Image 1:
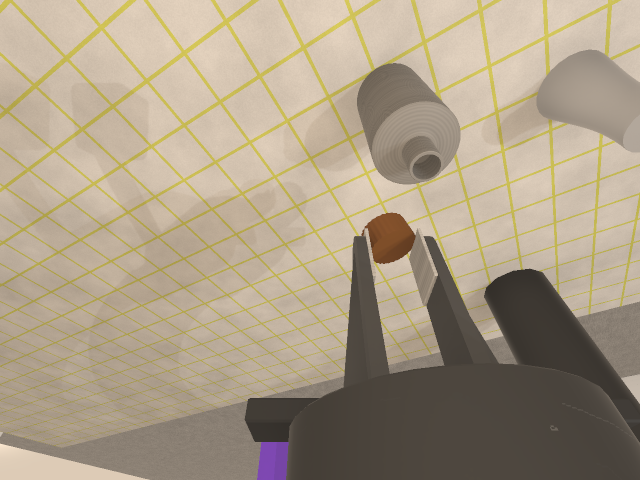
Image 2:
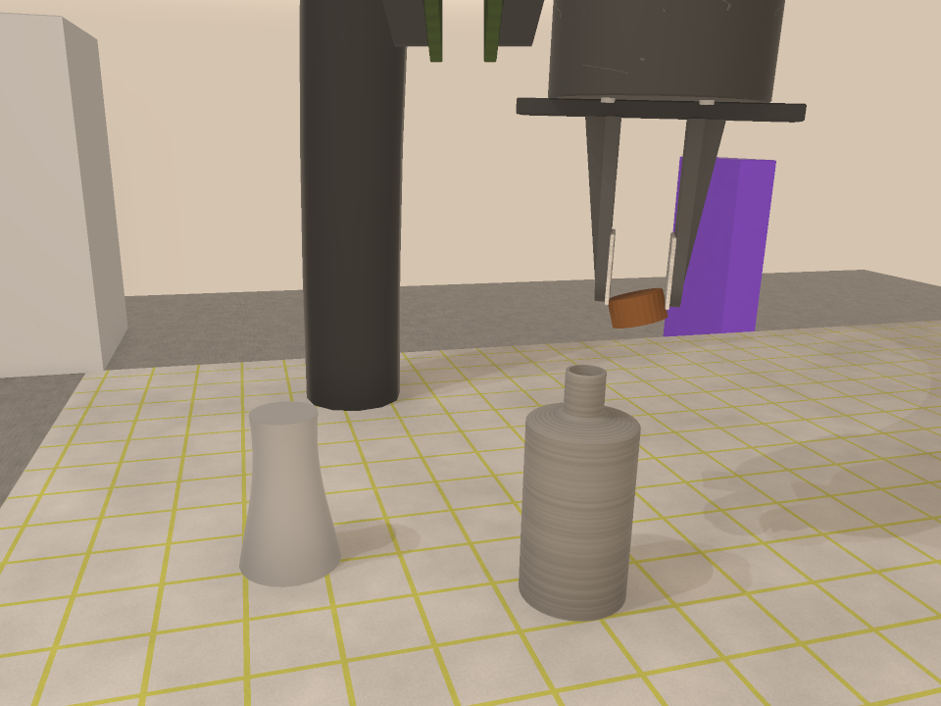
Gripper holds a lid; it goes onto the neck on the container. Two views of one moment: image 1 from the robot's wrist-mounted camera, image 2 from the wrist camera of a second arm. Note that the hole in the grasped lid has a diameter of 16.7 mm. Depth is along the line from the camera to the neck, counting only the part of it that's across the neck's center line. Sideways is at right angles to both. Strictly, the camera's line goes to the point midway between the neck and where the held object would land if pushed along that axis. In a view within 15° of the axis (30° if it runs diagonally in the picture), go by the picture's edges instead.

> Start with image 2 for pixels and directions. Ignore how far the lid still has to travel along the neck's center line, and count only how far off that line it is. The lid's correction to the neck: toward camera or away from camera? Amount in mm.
Toward camera, 25.0 mm.

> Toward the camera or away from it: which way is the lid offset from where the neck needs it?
Away

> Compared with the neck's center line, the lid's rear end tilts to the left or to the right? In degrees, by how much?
15 degrees left

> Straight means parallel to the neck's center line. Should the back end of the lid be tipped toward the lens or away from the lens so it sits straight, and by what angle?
Toward the lens, 5°

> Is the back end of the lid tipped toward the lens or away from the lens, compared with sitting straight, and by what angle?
Away from the lens, 5°

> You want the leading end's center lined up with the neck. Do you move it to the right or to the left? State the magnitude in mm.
19.3 mm left

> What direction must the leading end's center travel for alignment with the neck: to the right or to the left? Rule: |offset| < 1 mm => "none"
left
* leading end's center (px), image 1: (382, 230)
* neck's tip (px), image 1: (426, 167)
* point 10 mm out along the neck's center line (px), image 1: (432, 178)
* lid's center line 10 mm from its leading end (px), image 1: (392, 245)
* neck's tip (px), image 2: (586, 370)
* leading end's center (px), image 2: (640, 321)
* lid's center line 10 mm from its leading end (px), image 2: (635, 297)
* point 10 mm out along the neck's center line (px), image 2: (587, 345)
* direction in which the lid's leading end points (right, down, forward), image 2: [0.22, 0.97, 0.13]
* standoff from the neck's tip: 14.4 mm
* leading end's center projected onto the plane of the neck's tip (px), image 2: (637, 356)
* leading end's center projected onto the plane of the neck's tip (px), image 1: (378, 212)

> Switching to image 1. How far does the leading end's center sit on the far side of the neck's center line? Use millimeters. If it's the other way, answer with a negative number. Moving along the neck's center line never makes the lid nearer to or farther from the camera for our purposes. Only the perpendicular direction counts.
14.1
